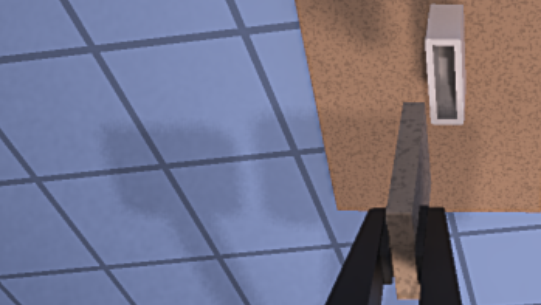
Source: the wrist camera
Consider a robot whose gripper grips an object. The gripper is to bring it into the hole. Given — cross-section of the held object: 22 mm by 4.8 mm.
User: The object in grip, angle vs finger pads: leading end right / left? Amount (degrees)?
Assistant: 0°

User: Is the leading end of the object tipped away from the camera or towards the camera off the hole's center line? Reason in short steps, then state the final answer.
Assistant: If it were straight, the object would be seen about 39° from end-on
It's seen about 33° from end-on
Its back end leans 39 - 33 = 6° towards the camera, so its leading end points away from the camera
So: Away

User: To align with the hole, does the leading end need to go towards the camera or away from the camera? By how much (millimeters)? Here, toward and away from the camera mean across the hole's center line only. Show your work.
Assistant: Leading end at (417, 143), hole at (445, 83)
Gap along the axis ≈ 27.2 mm
Pushed straight in, it lands at (426, 76)
Its miss has a component of 5.2 px towards the camera
Scale that way ≈ 3.27 px/mm
Offset = 5.2 / 3.27 = 1.6 mm
So: 1.6 mm away

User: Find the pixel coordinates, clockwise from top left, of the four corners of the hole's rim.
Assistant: (432, 45), (454, 45), (457, 119), (437, 119)

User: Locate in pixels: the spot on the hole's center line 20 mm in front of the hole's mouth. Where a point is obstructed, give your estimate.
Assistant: (440, 132)

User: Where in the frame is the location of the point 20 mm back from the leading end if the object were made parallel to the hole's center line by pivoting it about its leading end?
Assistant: (410, 203)

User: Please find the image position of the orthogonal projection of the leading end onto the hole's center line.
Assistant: (439, 151)

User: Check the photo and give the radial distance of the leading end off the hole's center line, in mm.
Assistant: 5.3
